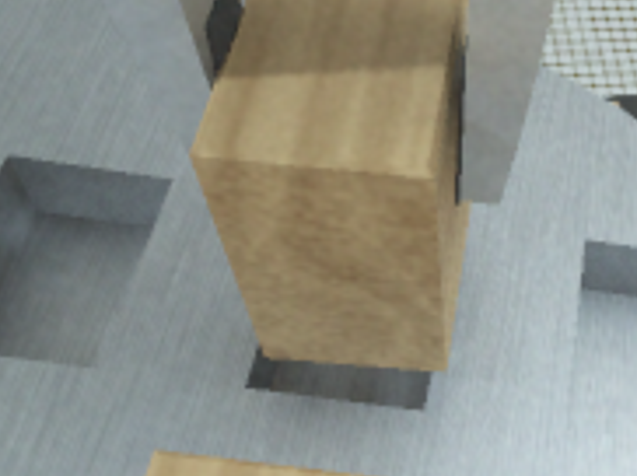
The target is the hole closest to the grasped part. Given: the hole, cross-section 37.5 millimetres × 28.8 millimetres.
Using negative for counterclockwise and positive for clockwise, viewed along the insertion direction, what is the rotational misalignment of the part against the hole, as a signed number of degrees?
-2°
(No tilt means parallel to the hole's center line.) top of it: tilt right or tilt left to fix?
right
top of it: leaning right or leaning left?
left
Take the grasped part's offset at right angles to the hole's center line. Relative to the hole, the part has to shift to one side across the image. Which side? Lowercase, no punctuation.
left
